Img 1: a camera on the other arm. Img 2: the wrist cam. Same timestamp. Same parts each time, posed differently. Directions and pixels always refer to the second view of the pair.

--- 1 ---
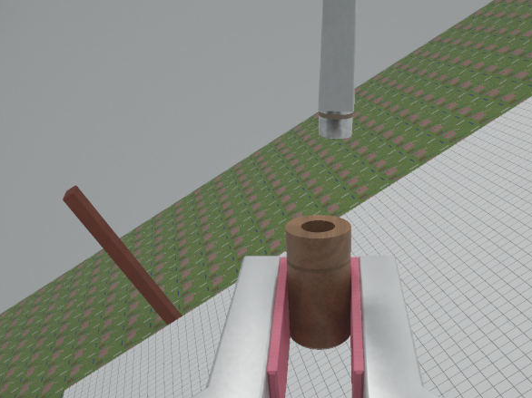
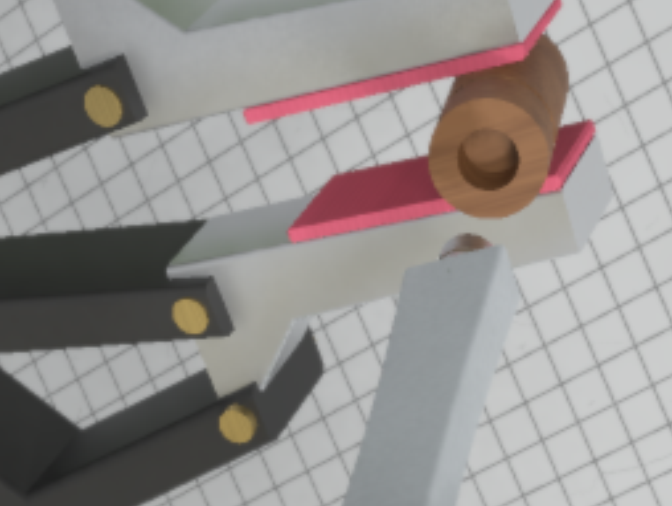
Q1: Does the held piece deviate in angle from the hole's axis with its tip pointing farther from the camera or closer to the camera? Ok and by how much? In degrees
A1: Closer, 2°

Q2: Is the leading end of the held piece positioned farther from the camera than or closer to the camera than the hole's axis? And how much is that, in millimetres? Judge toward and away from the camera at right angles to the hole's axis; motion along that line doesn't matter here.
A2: Farther, 3 mm

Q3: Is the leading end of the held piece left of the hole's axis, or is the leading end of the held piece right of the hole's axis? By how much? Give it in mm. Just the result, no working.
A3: Right, 1 mm

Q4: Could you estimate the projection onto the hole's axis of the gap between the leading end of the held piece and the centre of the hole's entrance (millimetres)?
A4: 17 mm

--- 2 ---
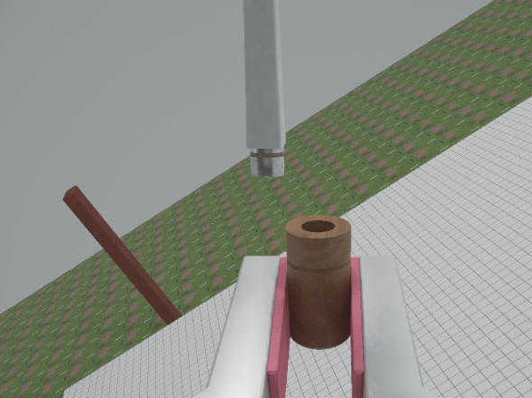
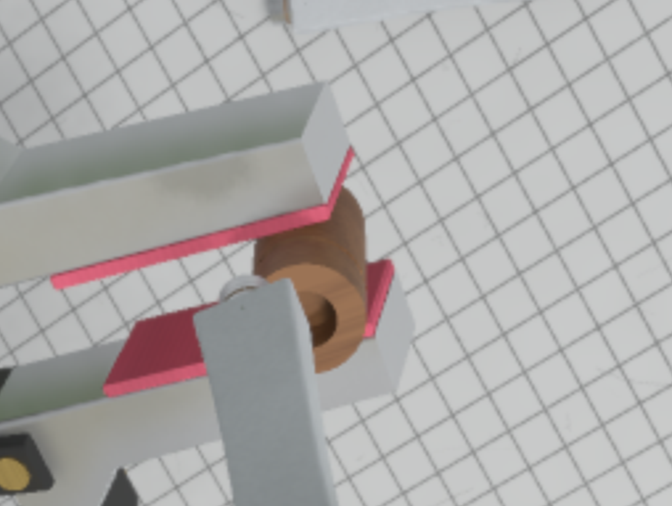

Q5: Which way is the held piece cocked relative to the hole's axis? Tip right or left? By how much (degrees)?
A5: Left, 7°

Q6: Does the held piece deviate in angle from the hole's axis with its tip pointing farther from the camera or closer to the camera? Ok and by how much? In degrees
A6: Farther, 3°

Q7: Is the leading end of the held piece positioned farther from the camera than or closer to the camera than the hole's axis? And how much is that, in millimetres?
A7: Closer, 7 mm

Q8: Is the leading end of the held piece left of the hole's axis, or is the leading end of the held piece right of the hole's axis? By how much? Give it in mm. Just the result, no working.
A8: Left, 6 mm

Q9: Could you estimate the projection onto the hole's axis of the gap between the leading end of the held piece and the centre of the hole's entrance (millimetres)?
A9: 11 mm

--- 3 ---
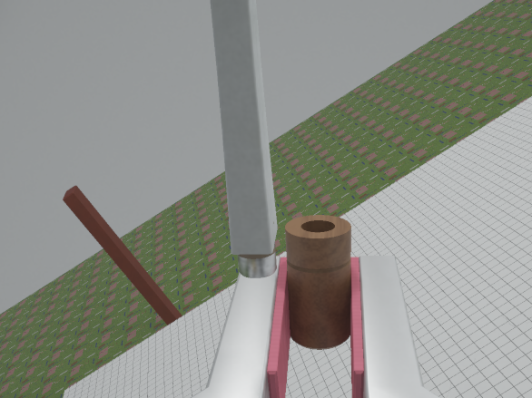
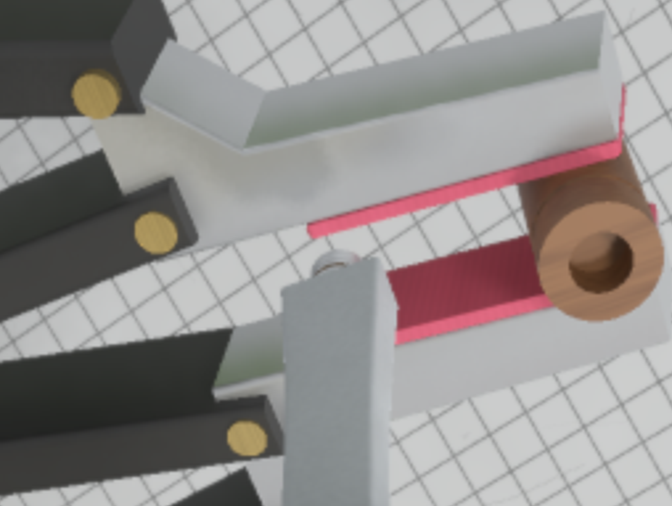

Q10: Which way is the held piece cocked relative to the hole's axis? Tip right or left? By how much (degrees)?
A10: Right, 2°

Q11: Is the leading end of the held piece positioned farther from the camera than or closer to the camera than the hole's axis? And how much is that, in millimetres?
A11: Closer, 5 mm

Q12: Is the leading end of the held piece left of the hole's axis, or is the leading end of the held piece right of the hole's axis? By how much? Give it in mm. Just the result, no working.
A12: Left, 25 mm

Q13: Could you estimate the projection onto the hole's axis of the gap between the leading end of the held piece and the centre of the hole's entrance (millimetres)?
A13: 2 mm

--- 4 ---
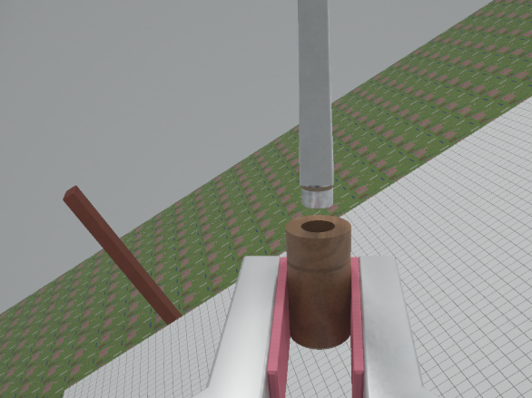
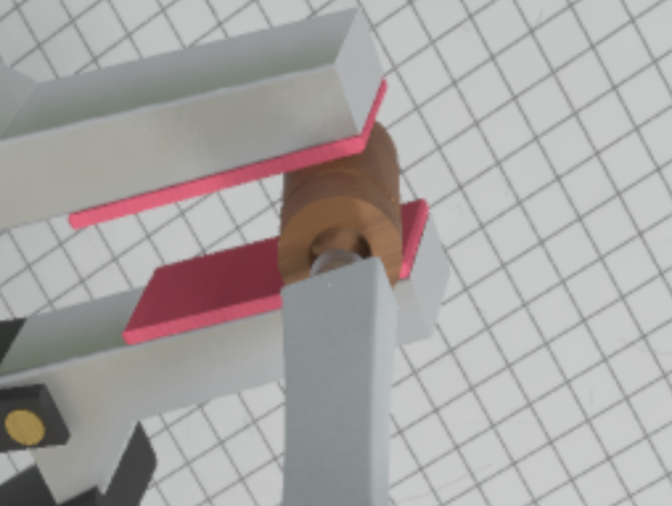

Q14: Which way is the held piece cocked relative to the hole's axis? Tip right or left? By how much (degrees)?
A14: 0°

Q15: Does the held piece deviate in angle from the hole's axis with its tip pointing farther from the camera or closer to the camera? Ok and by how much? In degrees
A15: 0°

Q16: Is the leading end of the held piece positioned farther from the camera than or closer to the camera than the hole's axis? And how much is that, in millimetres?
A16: 0 mm

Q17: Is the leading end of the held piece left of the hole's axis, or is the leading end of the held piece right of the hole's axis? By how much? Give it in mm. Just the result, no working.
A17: 0 mm

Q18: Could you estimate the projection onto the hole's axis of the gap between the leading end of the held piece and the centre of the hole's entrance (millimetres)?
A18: 4 mm

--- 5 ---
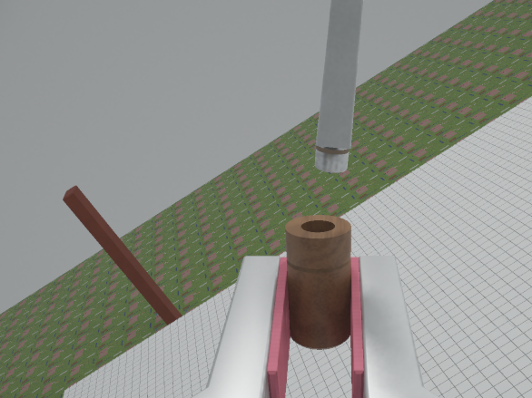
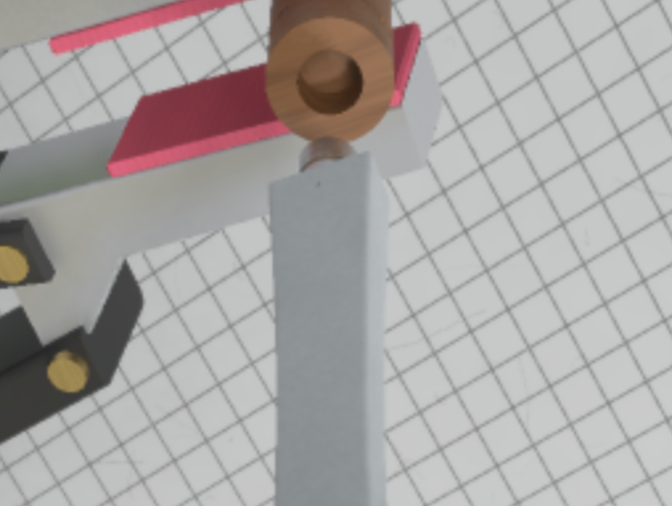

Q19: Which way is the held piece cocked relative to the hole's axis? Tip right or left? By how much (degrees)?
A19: Left, 1°

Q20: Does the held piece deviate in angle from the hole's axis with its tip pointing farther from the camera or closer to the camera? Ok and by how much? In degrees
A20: Closer, 6°

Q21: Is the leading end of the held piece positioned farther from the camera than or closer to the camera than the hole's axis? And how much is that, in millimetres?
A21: Farther, 3 mm

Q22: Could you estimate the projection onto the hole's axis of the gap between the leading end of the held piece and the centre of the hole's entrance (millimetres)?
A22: 11 mm
